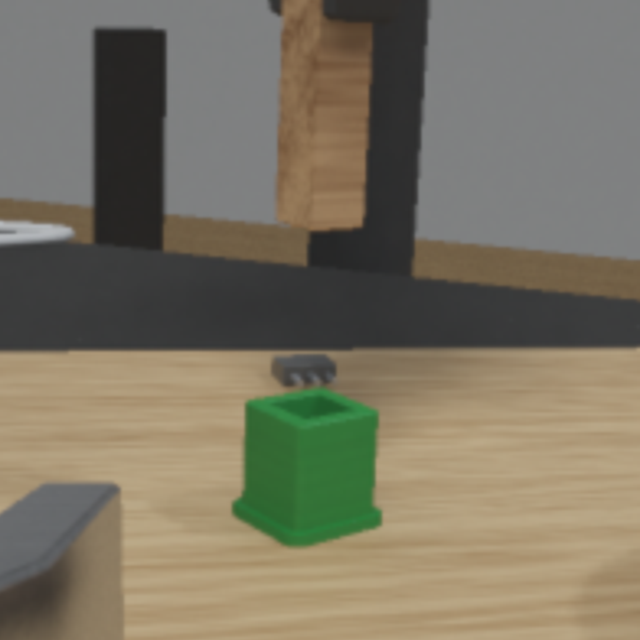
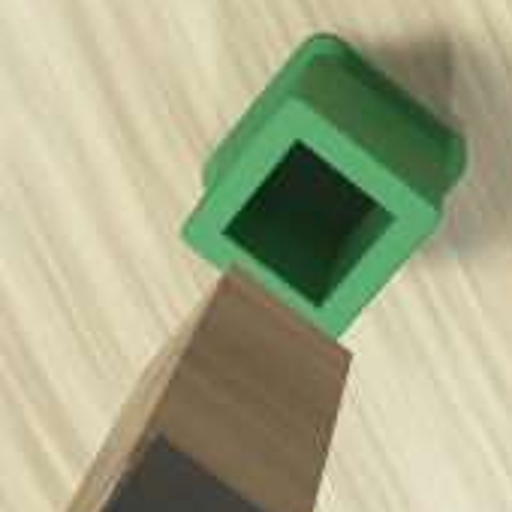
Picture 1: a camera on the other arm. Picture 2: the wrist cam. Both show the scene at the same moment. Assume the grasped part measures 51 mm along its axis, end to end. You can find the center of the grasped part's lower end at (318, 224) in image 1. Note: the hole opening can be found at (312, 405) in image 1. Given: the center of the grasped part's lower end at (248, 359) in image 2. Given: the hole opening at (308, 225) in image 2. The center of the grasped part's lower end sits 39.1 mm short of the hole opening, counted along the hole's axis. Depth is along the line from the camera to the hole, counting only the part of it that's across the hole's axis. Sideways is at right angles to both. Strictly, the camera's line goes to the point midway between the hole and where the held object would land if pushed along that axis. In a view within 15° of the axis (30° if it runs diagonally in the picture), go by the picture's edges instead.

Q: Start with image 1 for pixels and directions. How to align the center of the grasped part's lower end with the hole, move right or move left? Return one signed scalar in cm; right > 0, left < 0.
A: 0.02

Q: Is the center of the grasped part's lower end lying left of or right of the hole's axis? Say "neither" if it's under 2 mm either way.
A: neither
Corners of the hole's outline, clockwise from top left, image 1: (267, 402), (318, 393), (356, 409), (304, 418)
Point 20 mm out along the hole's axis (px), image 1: (316, 314)
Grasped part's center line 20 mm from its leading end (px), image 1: (322, 127)
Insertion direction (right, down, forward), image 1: [-0.07, 0.97, 0.23]
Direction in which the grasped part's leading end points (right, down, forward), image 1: [-0.07, 0.97, 0.23]
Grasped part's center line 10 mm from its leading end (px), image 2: (228, 407)
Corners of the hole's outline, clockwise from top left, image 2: (298, 139), (396, 218), (319, 308), (222, 232)
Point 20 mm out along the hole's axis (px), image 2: (282, 287)
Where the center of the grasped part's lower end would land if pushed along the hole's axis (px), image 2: (306, 223)
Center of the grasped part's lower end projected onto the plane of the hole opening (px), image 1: (310, 405)
